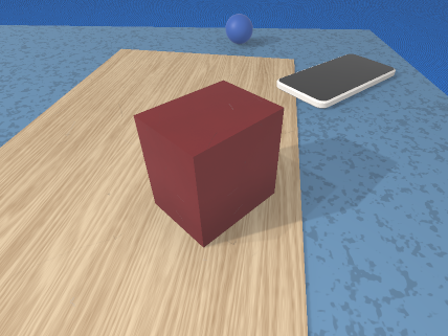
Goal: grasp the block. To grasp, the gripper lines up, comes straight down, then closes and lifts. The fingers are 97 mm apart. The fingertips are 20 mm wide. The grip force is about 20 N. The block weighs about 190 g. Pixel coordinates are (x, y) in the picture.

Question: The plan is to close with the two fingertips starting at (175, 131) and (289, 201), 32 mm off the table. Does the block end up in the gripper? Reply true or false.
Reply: true
